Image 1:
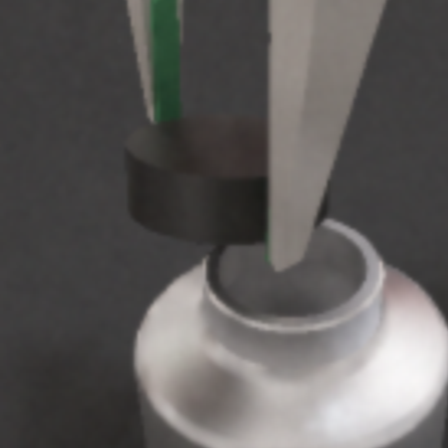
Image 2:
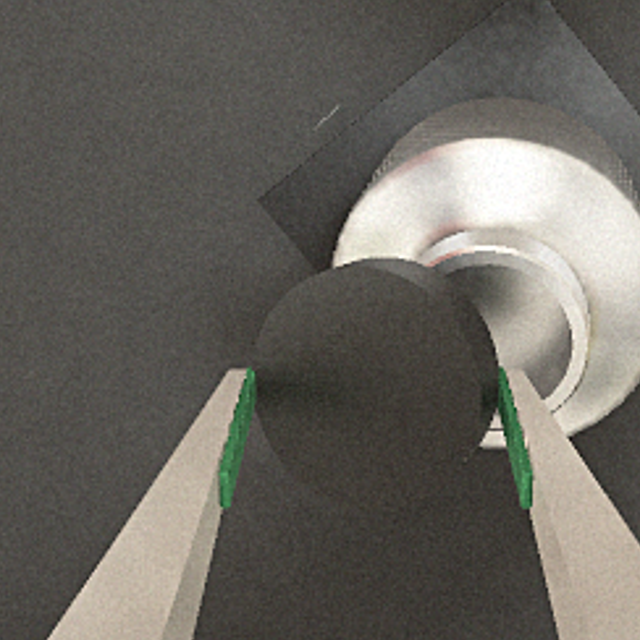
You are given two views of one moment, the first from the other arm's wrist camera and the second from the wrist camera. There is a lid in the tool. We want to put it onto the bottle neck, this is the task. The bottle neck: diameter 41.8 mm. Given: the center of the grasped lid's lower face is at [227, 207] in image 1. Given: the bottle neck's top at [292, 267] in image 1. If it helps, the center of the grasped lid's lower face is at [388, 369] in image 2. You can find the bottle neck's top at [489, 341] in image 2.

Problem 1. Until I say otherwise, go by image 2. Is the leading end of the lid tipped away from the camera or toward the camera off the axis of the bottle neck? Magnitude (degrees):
away, 9.3°
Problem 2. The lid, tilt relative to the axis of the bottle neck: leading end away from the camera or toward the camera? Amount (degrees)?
away, 9.3°
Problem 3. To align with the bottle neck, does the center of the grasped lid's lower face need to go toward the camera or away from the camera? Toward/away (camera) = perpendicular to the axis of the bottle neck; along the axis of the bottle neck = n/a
toward
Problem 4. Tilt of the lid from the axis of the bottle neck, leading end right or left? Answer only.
right
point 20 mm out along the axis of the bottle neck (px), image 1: [292, 196]
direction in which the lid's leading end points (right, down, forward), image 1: [-0.03, 0.88, 0.48]
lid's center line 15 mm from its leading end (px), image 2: [361, 388]
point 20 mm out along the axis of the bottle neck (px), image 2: [484, 386]
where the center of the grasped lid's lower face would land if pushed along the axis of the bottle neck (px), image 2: [392, 355]
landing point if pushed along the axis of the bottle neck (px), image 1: [228, 229]
